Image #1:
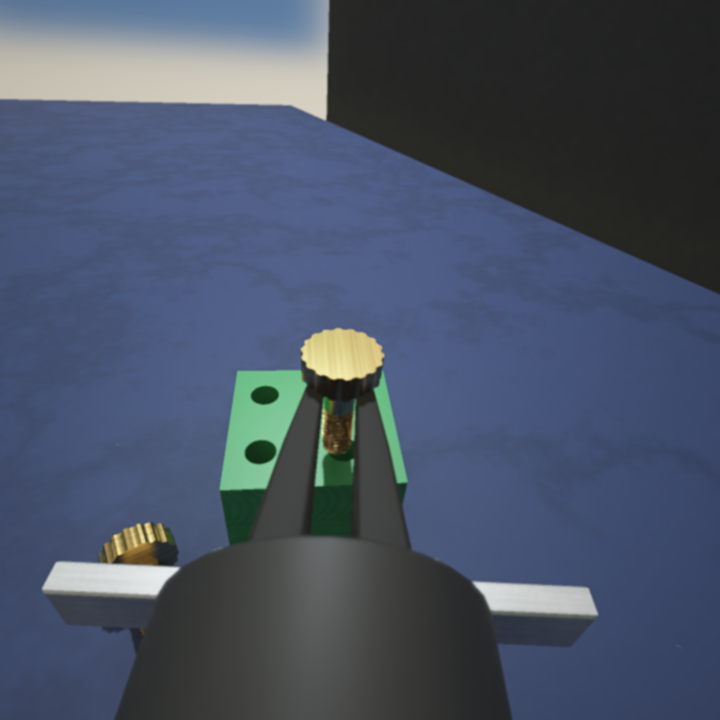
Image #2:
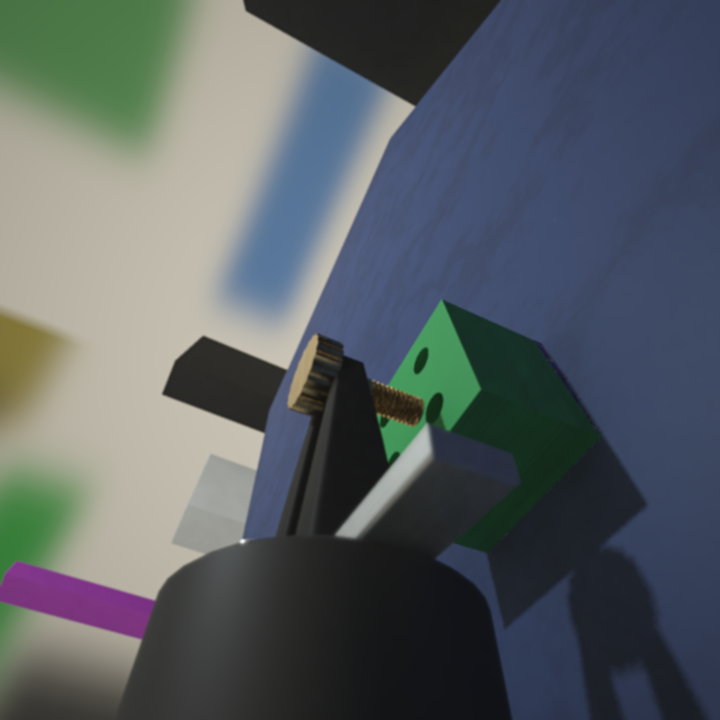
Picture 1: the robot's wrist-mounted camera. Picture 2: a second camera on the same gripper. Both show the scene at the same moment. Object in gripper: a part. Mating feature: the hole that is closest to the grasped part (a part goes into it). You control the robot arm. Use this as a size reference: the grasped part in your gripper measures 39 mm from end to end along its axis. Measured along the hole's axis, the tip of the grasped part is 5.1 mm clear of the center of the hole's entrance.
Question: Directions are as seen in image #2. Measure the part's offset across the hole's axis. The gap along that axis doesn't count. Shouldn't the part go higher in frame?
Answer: Yes
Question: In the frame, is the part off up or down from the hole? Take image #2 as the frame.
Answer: down
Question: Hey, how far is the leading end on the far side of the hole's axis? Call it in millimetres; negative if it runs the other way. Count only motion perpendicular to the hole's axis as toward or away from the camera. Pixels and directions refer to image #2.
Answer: 0
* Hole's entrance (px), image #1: (343,449)
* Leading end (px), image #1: (336,443)
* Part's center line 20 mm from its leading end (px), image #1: (339,401)
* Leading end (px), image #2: (417,412)
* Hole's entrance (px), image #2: (434,408)
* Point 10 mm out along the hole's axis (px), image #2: (407,398)
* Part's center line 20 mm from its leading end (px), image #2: (360,392)
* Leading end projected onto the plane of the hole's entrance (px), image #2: (430,417)
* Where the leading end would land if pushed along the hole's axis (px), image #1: (335,453)
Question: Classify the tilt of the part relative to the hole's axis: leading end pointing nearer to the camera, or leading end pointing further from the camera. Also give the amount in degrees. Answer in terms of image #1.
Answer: 0°
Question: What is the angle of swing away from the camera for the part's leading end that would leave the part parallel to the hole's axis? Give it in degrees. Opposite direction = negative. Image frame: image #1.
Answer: 0
